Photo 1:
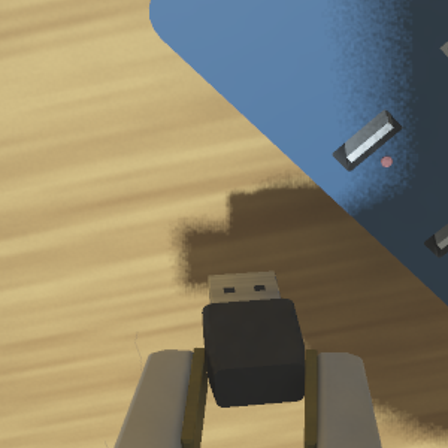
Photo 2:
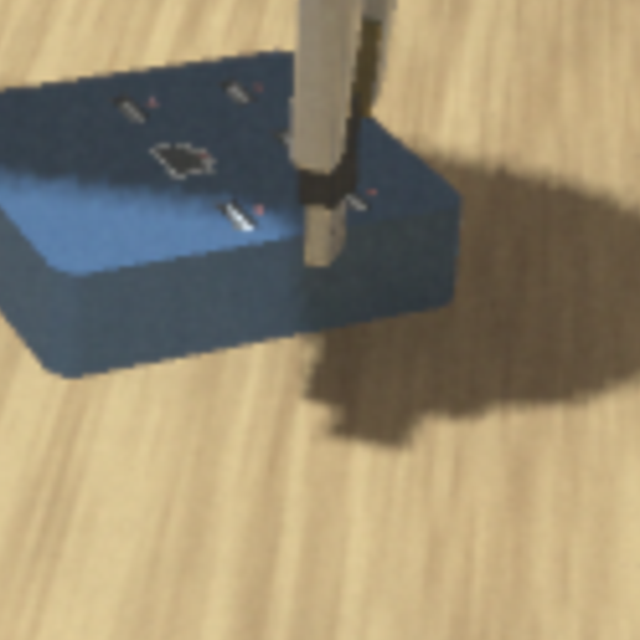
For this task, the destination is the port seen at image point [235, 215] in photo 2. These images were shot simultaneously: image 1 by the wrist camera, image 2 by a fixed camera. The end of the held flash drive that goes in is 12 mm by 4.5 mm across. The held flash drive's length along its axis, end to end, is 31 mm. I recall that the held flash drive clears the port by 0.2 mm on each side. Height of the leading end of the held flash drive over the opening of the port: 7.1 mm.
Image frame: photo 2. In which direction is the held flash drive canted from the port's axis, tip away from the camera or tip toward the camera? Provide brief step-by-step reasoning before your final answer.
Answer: If it were straight, the held flash drive would be seen about 62° from end-on
It's seen about 69° from end-on
Its tail end leans 69 - 62 = 7° away from the camera, so its tip points toward the camera
Answer: toward

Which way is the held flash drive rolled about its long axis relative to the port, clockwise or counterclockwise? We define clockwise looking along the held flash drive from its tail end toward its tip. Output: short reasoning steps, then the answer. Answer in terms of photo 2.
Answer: Across its tip, its midline runs from [312, 253] to [335, 257]
Matched to the port, that would run from [313, 257] to [334, 253]
So it's rolled about 44° clockwise
Answer: clockwise

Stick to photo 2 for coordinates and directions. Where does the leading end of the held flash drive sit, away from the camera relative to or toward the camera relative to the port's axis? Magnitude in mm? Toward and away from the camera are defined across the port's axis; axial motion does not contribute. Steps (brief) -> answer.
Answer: Photo 2: tip at [324, 255], port at [235, 215]
Photo 1: tip at [241, 283], port at [366, 141]
Let g be the gap along the axis, d the offset away from photo 2's camera, and s the offset to the right in photo 2
s ≈ 17.7 mm
In photo 2 it looks -6.4 mm out along the axis: 0.89 g + 0.45 d - 0.01 s = -6.4
In photo 1 it looks -26.7 mm across the axis (right is positive): 1.0 d + 0.06 s = -26.7
Solving: g = 7.0 mm, d = -27.8 mm
Answer: 27.8 mm toward
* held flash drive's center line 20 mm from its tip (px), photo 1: [253, 346]
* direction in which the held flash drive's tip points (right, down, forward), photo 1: [-0.15, -0.55, 0.82]
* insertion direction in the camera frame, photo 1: [-0.05, -0.60, 0.80]
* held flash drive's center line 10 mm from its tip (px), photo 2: [326, 205]
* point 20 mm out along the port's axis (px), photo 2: [242, 124]
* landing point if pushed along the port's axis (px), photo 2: [321, 289]
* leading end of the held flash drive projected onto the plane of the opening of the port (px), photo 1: [242, 261]
